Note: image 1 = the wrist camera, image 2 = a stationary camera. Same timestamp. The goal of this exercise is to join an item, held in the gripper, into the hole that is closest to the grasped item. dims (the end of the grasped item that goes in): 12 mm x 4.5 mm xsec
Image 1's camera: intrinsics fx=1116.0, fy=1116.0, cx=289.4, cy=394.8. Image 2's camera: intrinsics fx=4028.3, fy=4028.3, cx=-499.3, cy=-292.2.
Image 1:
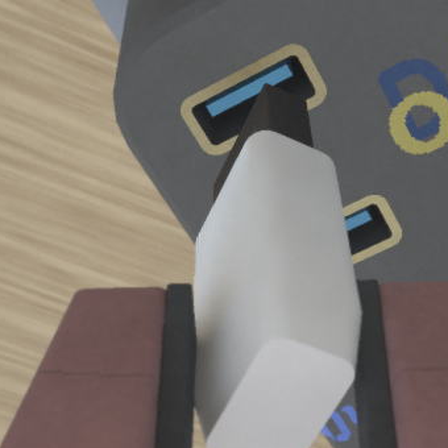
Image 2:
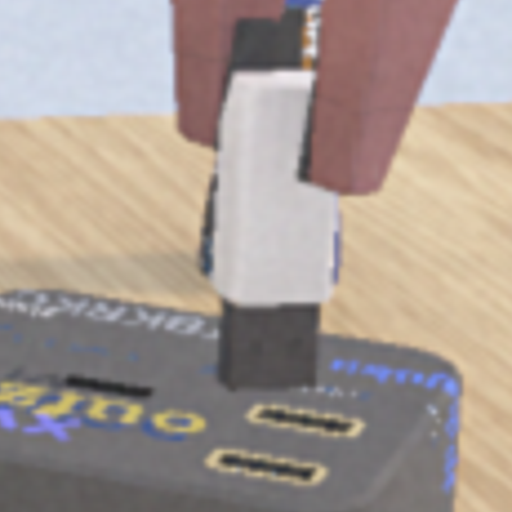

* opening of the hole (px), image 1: x=253, y=101
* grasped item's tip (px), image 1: x=259, y=143
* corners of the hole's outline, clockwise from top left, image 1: x=189, y=108, x=295, y=52, x=317, y=93, x=213, y=147
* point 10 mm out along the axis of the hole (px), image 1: x=256, y=144
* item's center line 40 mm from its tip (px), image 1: x=278, y=408
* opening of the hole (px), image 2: x=266, y=467
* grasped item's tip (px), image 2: x=265, y=383
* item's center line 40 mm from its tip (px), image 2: x=283, y=81
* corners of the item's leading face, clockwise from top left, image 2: x=215, y=380, x=303, y=376, x=316, y=387, x=227, y=391
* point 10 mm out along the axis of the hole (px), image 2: x=270, y=392
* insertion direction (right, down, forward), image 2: [-0.02, 0.99, 0.17]
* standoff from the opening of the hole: 11.3 mm
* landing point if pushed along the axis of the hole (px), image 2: x=261, y=467
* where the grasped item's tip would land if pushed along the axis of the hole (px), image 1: x=255, y=94
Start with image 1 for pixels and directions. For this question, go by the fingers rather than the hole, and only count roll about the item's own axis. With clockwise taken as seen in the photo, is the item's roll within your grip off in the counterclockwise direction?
No
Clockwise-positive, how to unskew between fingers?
-27°
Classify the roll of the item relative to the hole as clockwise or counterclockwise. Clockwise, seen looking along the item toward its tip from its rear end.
counterclockwise
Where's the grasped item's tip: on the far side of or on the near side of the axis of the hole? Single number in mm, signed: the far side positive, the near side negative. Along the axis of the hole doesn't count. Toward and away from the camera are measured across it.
-0.7
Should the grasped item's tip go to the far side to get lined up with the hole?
yes
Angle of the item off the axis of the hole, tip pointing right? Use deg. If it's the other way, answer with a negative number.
0
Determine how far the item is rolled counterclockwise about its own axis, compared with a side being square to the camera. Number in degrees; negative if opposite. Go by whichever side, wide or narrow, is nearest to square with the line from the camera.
-29
